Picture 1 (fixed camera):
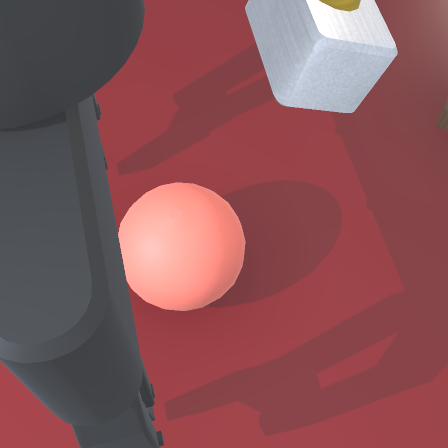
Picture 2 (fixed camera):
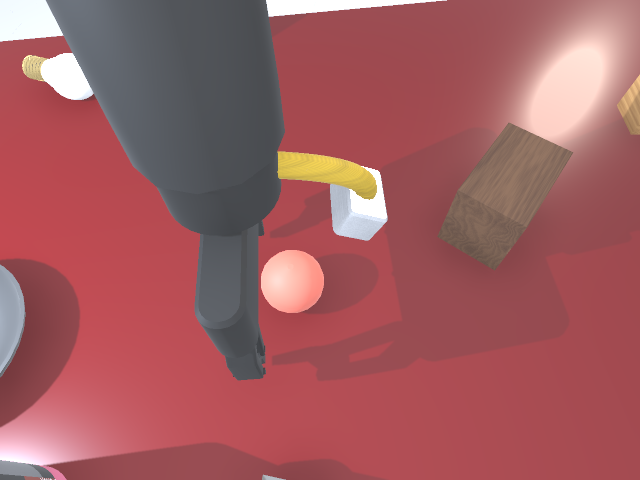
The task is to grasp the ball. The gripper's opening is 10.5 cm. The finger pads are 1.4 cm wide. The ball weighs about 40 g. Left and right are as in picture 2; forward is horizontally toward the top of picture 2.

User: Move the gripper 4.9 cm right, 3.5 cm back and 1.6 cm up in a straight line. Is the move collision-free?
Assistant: No.
